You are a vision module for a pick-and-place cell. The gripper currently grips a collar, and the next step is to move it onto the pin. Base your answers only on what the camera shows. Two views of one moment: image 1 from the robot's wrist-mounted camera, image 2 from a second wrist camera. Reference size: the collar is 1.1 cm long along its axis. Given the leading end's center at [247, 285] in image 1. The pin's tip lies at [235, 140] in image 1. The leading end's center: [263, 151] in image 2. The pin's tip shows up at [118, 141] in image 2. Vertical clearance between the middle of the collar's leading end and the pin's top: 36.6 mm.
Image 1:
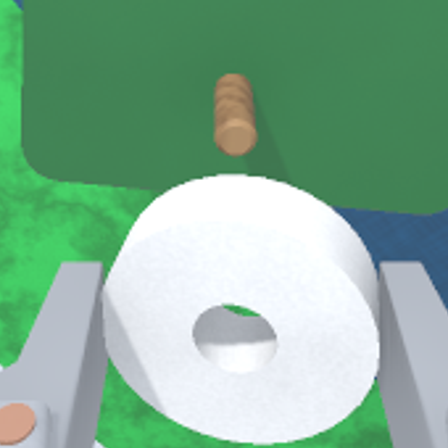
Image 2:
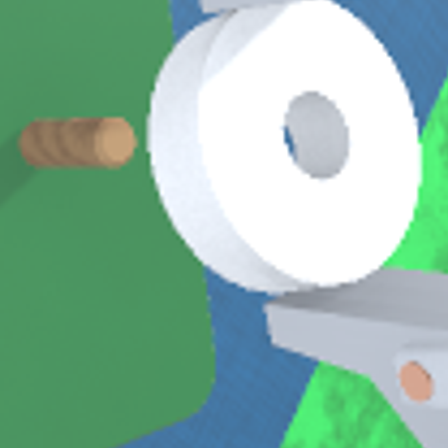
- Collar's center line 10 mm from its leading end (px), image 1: [235, 335]
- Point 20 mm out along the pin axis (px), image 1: [238, 199]
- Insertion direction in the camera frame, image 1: [0.00, -0.38, 0.93]
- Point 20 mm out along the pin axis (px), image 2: [201, 140]
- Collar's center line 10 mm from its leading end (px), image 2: [313, 136]
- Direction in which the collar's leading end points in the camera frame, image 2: [-0.62, 0.19, 0.76]
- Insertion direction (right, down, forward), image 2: [-0.68, 0.01, 0.74]
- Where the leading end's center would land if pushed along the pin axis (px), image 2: [101, 153]
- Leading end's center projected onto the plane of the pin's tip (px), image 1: [239, 157]
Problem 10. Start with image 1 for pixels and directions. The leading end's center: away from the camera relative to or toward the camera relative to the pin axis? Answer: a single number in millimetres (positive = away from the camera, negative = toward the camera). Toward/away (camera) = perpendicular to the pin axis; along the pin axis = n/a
3.7
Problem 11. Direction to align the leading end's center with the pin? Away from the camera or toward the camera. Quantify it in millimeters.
Toward, 3.7 mm
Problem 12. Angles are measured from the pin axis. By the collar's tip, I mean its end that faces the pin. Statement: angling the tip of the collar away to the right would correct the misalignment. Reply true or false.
false
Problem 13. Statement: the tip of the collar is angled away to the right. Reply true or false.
true
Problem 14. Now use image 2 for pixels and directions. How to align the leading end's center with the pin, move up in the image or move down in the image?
Up
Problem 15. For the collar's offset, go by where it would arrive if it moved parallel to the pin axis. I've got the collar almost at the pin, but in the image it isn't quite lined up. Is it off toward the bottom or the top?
bottom
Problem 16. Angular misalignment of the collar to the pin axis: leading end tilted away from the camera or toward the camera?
Away
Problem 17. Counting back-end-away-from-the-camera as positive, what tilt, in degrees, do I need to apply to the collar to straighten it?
3 degrees
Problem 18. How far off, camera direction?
3.4 mm too close to the camera.
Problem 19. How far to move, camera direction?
3.4 mm away from the camera.
